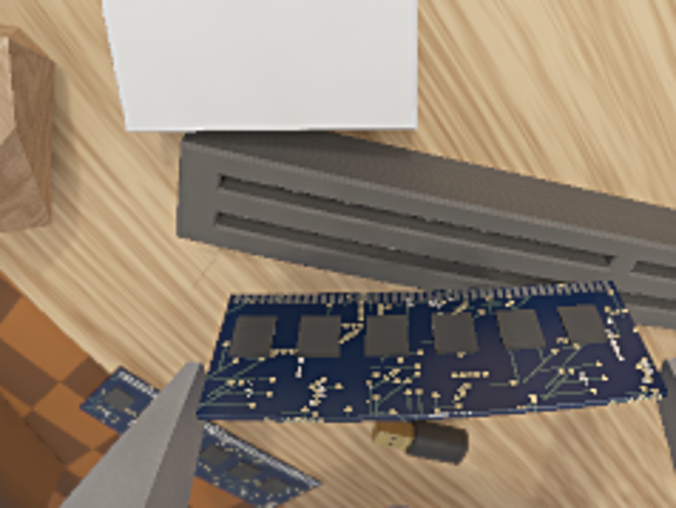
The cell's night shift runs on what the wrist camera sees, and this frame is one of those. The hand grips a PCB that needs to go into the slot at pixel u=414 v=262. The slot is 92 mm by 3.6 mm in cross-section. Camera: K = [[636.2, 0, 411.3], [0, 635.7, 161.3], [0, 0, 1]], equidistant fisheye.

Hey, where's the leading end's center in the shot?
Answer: [424, 292]

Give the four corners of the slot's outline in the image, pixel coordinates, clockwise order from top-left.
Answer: [218, 213], [596, 289], [590, 299], [217, 226]

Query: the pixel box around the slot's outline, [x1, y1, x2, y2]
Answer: [217, 213, 596, 299]

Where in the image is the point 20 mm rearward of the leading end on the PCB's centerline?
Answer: [431, 351]

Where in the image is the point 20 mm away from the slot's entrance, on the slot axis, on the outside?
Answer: [414, 323]

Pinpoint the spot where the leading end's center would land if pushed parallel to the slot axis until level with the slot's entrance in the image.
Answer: [424, 281]

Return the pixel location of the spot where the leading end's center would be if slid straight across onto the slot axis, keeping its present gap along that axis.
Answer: [414, 272]

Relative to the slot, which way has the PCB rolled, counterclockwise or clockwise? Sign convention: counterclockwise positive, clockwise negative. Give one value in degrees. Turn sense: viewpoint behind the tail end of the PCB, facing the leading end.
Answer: 14

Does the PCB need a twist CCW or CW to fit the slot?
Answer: It needs a 14° twist CW.

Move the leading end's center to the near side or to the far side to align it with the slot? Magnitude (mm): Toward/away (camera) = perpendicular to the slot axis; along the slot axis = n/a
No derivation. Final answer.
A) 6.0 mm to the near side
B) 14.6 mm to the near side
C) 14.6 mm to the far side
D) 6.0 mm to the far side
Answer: A

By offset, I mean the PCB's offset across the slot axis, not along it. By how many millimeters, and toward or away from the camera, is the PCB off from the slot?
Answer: 6.0 mm away from the camera.

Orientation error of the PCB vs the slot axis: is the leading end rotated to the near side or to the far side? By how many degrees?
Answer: 4° to the far side

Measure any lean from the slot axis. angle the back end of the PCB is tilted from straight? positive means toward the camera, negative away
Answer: +4°

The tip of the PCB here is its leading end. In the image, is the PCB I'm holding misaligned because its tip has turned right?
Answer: No

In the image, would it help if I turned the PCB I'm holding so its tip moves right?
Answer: Yes
